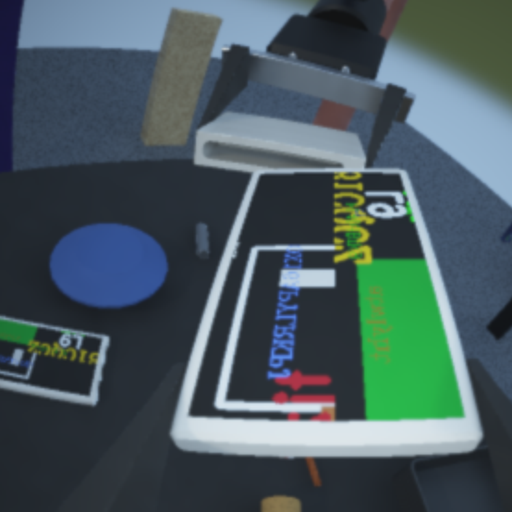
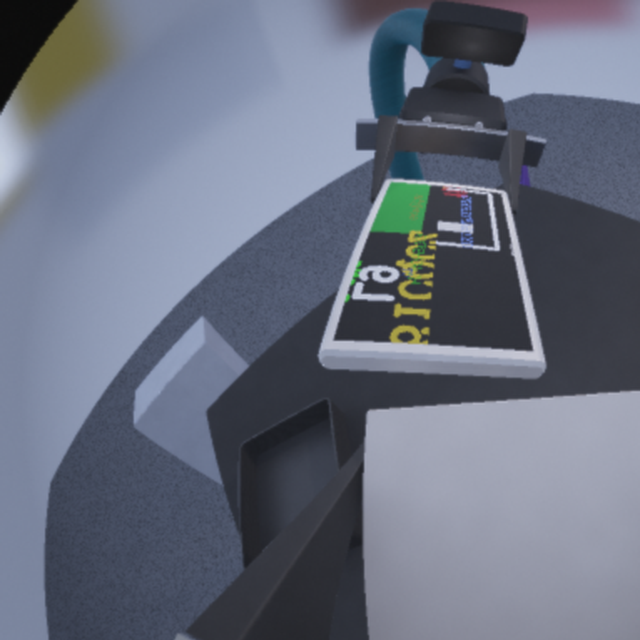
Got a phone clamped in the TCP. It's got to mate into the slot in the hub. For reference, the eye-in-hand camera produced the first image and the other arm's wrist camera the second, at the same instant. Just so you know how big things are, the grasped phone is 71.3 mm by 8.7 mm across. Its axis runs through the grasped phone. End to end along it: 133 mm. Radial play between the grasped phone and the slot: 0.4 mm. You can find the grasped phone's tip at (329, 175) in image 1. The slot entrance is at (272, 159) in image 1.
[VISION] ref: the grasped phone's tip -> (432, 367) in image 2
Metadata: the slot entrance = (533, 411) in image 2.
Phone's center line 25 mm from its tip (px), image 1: (329, 201)
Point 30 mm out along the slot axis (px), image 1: (264, 176)
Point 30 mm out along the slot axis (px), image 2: (522, 327)
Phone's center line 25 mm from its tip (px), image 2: (435, 311)
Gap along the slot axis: 16.2 mm
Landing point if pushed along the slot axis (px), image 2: (432, 416)
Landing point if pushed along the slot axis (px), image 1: (329, 166)
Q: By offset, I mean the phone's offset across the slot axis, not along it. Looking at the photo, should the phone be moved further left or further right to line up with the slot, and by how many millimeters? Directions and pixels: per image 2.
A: Further right, 28.5 mm
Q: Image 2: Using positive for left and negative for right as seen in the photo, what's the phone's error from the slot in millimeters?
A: +28.5 mm
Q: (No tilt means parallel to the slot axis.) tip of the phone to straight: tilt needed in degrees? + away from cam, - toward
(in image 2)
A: +9°
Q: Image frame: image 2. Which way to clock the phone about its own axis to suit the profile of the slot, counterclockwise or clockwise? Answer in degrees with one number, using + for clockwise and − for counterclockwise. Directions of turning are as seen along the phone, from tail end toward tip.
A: 12
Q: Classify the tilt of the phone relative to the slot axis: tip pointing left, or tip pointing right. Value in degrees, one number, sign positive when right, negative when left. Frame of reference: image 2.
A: 1
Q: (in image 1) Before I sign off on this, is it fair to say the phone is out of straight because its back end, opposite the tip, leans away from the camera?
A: Yes
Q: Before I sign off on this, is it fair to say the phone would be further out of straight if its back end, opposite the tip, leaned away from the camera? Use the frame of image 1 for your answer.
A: Yes
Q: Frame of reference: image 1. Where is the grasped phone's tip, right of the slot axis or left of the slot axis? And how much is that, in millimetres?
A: 28.4 mm right
